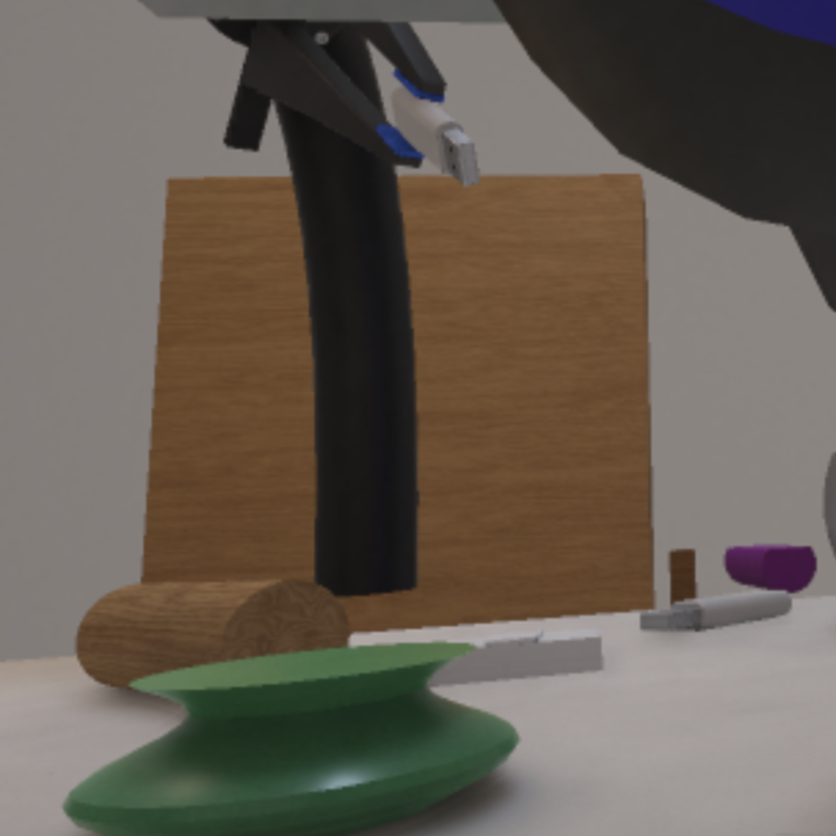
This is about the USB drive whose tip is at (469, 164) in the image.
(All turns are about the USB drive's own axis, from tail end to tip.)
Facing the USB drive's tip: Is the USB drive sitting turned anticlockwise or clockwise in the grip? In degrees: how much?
Anticlockwise, 24.2°
